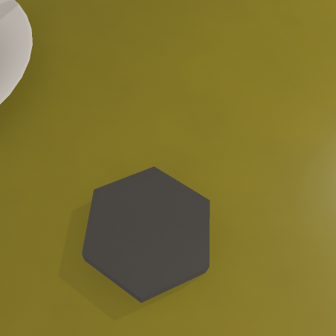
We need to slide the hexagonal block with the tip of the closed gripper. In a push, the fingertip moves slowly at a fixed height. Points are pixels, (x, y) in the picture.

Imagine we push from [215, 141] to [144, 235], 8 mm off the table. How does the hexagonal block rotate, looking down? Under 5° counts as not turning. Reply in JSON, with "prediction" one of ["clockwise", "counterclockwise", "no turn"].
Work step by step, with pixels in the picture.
In the picture, it goes mostly down.
The center of mass is at [148, 230].
The push's line passes through the center of mass.
Pushing down, through the center of mass, slides it with almost no turn.
Answer: {"prediction": "no turn"}
